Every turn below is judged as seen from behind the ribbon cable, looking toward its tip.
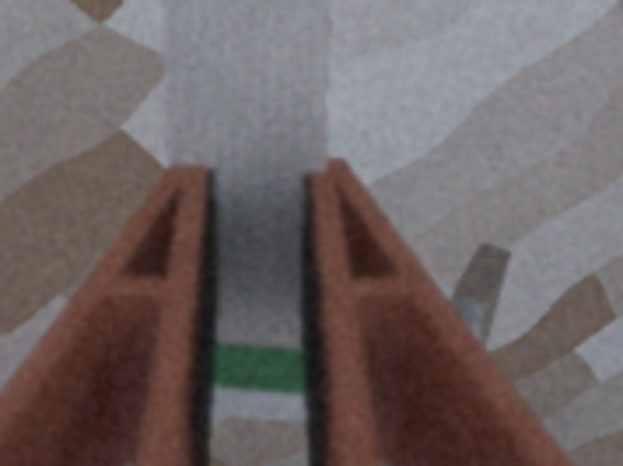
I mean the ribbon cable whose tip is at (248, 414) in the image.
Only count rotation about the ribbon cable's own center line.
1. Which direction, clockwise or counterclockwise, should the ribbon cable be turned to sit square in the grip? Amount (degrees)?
counterclockwise, 7 deg
